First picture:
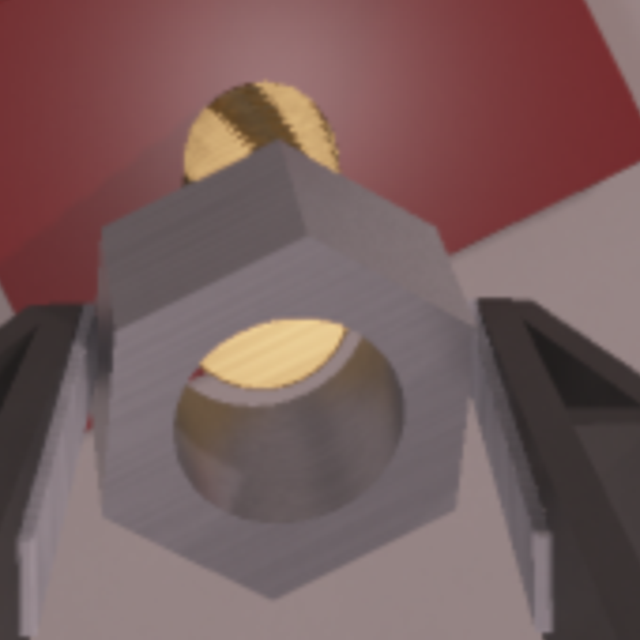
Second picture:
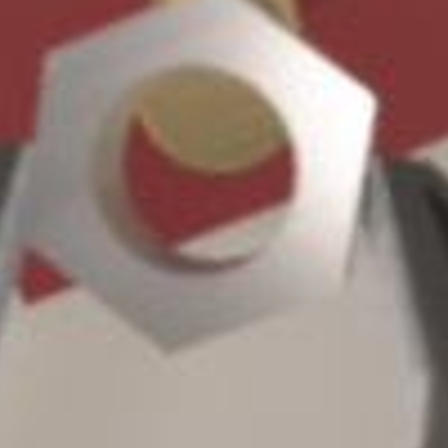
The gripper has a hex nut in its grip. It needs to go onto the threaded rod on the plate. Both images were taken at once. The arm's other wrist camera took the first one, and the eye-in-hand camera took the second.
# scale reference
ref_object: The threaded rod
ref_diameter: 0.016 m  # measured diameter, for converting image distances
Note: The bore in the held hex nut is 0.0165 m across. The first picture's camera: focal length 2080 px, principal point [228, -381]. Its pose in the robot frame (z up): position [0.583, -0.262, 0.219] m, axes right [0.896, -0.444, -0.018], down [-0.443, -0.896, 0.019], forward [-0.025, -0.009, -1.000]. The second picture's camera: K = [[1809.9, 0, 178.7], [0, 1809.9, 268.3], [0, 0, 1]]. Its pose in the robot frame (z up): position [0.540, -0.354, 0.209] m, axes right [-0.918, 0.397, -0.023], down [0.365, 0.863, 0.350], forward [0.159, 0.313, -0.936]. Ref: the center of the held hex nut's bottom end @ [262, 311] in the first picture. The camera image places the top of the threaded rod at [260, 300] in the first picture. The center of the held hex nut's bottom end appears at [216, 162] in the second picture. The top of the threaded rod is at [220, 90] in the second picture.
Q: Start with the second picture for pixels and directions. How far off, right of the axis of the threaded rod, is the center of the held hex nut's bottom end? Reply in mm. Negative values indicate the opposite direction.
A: -0.3

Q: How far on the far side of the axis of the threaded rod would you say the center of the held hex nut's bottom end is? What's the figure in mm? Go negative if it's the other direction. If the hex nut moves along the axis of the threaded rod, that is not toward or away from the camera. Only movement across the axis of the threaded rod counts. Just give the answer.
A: 3.2

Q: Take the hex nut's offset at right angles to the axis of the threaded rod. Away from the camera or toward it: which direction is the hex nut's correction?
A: Toward the camera.

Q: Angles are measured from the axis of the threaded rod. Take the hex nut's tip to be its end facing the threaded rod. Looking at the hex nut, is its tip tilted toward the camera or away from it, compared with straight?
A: away

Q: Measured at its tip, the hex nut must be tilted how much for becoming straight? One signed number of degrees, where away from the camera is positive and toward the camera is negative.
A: -14°

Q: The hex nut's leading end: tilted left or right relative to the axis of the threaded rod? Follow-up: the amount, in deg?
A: 8° right

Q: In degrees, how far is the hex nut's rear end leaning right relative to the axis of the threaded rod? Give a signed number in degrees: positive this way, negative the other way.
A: -8
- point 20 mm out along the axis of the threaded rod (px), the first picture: [260, 395]
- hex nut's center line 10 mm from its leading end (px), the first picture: [282, 391]
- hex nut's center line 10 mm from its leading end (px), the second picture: [200, 168]
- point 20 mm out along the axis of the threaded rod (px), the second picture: [220, 154]
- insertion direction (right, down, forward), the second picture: [0.02, -0.35, 0.94]
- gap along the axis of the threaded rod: 11.9 mm
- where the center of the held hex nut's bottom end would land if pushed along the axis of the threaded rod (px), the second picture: [217, 124]
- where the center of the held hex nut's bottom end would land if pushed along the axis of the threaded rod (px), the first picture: [262, 261]

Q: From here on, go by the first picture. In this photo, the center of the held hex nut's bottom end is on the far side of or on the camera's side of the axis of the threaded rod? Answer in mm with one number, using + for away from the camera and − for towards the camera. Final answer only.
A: -3.2

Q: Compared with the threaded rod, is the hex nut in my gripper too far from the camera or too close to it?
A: It's too close to the camera.

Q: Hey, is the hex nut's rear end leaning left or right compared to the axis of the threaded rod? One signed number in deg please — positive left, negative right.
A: -8

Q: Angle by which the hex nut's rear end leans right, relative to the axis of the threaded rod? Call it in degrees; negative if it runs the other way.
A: 8

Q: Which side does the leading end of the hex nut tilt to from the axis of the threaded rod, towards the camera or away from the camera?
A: towards

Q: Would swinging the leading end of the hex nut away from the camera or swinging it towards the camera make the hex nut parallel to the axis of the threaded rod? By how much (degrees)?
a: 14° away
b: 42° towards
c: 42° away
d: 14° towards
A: a
